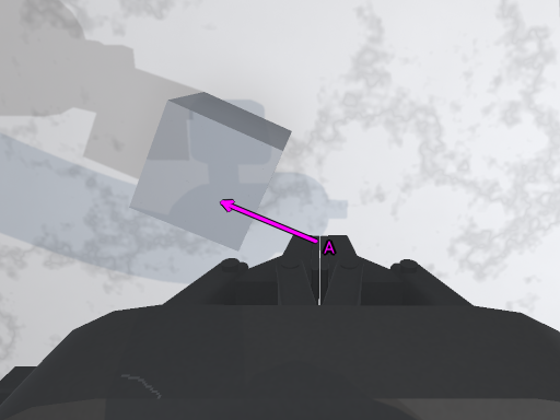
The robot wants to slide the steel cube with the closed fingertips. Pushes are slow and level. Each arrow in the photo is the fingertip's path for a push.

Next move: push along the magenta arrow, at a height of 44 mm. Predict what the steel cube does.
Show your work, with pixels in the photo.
The push goes from (315, 241) to (222, 202).
In the photo, it goes mostly left.
The center of mass is at (219, 164). Projected to the push's height, it's at (214, 170).
The push's line passes below the center of mass.
Pushing left, below the center of mass, turns it clockwise.
Answer: It slides, and turns clockwise by about 35° (seen from above).
